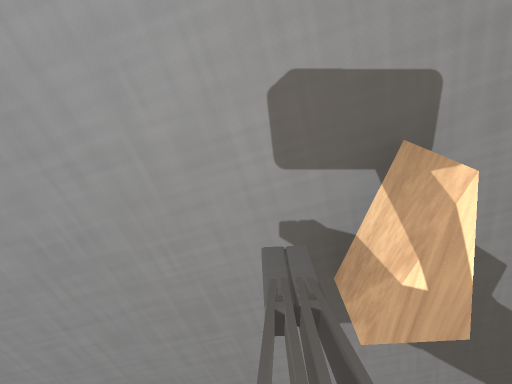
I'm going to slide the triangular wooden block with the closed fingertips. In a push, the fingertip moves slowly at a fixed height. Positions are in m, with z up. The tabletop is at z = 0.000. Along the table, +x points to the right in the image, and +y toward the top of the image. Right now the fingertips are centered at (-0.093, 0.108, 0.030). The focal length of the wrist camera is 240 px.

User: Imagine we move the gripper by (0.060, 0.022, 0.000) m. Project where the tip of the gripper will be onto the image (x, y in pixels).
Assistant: (451, 207)

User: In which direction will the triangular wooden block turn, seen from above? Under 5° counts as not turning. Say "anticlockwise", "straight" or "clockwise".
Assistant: clockwise
